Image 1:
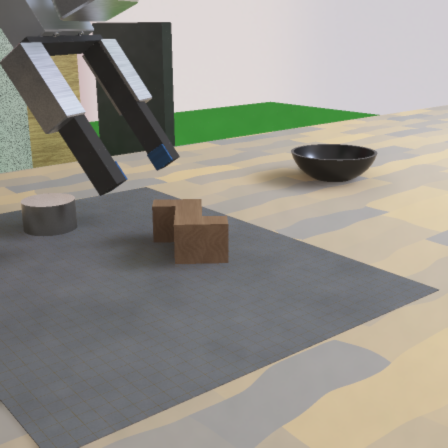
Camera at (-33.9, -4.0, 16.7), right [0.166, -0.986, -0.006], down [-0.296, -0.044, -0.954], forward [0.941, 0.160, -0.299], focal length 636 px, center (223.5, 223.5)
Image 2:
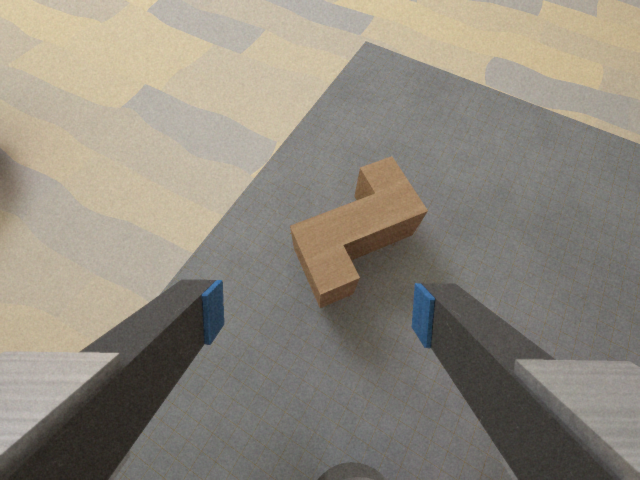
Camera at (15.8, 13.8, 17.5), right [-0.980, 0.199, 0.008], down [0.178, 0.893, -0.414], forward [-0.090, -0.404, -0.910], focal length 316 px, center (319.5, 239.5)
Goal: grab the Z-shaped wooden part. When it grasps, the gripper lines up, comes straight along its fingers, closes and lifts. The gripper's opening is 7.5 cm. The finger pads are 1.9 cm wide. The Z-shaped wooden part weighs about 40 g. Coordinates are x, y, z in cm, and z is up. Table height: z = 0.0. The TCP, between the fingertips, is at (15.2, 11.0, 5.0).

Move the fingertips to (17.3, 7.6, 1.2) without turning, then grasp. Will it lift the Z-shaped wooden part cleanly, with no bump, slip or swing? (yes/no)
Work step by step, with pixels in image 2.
Open fingertips: (198, 265) and (336, 267)
Their height above the table: 1.2 cm
Way in: a finger hits the Z-shaped wooden part at (340, 285).
Answer: no

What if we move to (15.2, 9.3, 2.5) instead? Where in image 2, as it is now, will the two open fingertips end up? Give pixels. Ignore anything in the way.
(235, 281) and (388, 284)

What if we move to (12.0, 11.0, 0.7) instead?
(305, 309) and (447, 311)

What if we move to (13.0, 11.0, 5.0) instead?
(277, 291) and (463, 294)

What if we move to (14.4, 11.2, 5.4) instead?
(243, 302) and (437, 305)

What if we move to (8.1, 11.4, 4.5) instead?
(395, 282) and (571, 285)

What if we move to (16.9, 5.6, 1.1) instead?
(205, 233) and (336, 235)

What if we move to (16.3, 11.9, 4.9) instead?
(198, 332) and (393, 335)
